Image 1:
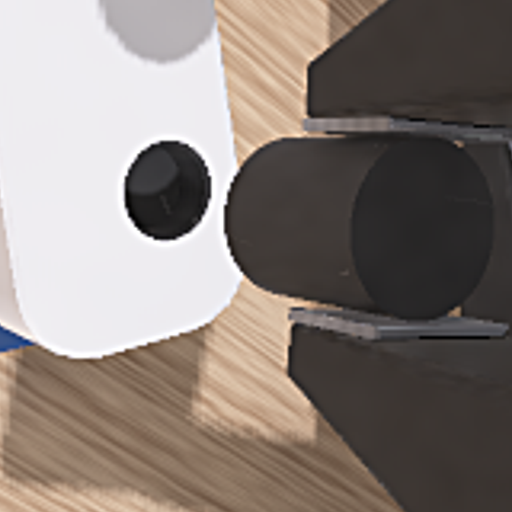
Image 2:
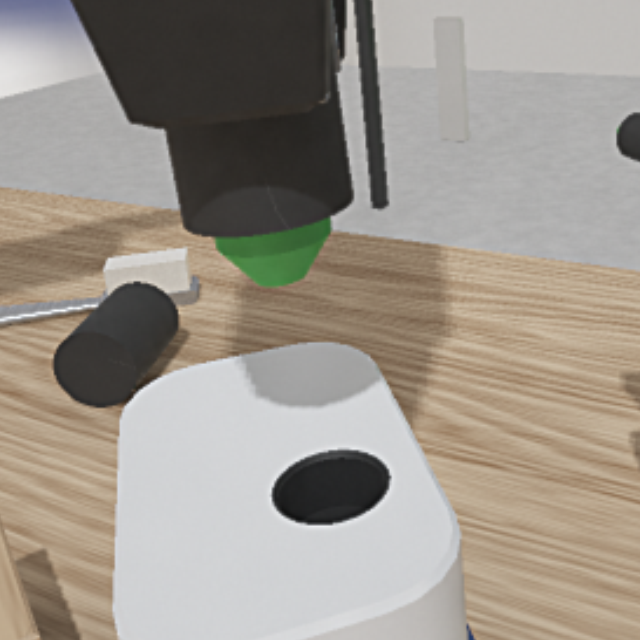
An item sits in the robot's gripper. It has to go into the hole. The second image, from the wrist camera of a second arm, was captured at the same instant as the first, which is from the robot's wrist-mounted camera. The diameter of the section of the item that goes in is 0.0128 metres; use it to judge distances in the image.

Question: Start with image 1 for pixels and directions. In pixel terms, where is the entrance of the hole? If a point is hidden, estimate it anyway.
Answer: [168, 190]
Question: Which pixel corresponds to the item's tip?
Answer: [258, 213]
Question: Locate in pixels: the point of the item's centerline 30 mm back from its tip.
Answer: [404, 227]
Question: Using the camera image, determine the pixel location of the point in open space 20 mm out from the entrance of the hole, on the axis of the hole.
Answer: [242, 203]
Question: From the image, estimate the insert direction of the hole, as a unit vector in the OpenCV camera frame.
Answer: [-0.36, -0.02, 0.93]
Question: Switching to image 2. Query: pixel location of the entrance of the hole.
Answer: [331, 485]
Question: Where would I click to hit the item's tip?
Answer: [281, 277]
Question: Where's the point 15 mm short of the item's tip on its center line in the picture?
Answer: [260, 148]
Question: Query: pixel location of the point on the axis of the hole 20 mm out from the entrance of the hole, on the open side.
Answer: [315, 337]
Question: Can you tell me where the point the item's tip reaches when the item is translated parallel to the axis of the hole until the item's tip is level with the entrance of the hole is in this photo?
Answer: [307, 489]
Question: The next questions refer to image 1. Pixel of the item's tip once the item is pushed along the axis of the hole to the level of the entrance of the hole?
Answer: [150, 193]
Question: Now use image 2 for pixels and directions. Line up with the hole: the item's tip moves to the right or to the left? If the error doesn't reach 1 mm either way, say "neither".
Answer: right
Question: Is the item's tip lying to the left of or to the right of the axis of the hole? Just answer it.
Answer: left
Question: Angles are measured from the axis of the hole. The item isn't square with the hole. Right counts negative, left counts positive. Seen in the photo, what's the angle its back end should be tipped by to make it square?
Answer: -2.5°
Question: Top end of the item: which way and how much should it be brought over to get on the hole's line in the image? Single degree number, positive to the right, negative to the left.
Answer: 2.5°
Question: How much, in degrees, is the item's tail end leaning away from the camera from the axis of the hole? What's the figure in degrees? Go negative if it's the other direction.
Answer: 3.3
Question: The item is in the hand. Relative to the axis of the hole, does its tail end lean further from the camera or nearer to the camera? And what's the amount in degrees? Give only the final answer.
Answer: further, 3.3 degrees
